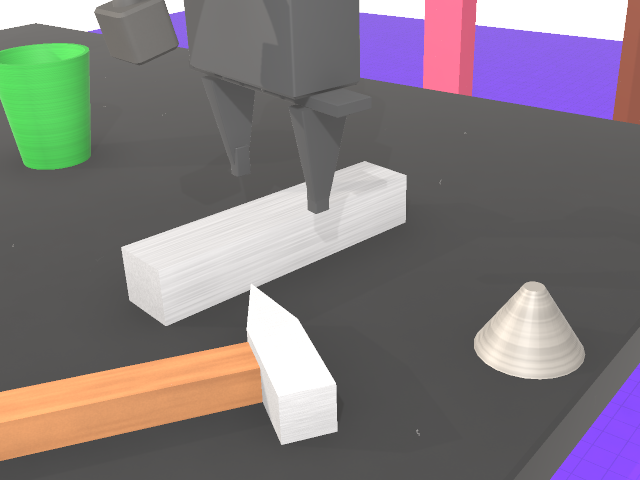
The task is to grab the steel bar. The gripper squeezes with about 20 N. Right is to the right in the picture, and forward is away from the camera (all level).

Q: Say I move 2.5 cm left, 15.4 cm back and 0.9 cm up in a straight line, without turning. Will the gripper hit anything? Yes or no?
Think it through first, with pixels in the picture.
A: Path of the gripper's tip: (277, 190) to (184, 334)
Height above the table: 4.0 cm to 4.8 cm
Nothing is in the way.
Answer: No
